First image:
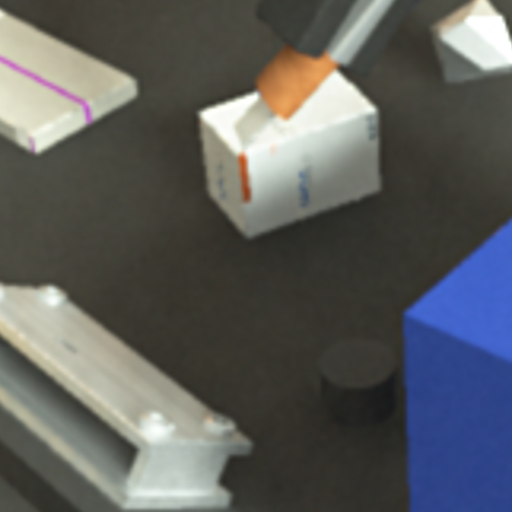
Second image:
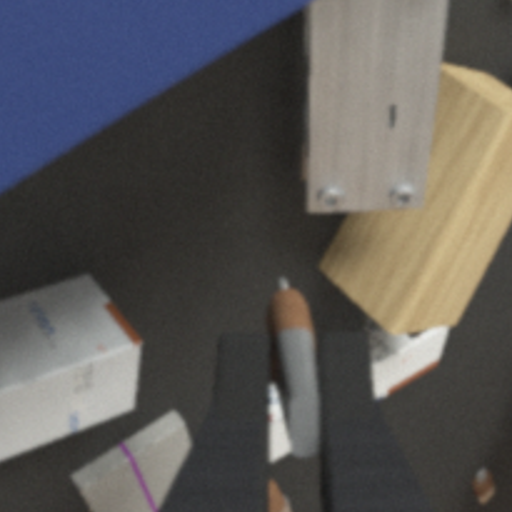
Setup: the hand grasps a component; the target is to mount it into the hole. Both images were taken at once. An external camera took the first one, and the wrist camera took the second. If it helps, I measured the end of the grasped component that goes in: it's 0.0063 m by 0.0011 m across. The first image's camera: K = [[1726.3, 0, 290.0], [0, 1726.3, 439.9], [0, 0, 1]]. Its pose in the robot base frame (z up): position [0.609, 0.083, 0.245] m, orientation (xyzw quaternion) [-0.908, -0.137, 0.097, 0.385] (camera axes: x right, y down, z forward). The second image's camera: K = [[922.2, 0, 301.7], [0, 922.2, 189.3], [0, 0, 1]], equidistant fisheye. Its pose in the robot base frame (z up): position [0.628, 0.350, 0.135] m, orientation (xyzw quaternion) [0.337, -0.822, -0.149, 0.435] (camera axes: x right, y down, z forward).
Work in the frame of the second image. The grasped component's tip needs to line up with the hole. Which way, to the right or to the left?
Right
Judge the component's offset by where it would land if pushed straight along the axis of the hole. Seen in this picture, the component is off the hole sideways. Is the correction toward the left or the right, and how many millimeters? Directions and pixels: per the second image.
Toward the right, 25.6 mm
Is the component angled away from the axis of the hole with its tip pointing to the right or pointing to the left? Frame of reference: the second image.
Left
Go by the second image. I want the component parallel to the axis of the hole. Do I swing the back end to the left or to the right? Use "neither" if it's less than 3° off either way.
Left
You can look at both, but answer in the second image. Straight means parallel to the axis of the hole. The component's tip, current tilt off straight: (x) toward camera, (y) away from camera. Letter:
y
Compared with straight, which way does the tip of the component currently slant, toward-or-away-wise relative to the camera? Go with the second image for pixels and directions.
Away from the camera
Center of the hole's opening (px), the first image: (65, 344)
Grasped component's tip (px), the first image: (238, 137)
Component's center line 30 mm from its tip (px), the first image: (329, 35)
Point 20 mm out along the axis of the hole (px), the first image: (99, 255)
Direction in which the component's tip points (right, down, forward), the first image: [-0.61, 0.56, 0.56]
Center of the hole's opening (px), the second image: (392, 116)
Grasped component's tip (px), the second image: (283, 294)
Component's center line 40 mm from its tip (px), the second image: (300, 405)
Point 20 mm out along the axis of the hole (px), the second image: (405, 177)
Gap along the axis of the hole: 48.8 mm
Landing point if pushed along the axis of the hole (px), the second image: (274, 122)
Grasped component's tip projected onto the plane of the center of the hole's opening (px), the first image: (155, 349)
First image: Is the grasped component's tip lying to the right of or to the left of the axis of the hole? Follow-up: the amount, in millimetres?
Right, 17.6 mm
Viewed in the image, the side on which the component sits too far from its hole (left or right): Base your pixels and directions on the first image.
Right
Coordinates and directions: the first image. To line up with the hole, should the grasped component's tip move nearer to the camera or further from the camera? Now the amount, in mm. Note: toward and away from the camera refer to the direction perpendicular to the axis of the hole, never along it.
Nearer, 18.8 mm
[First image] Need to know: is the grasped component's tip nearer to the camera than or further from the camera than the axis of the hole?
Further
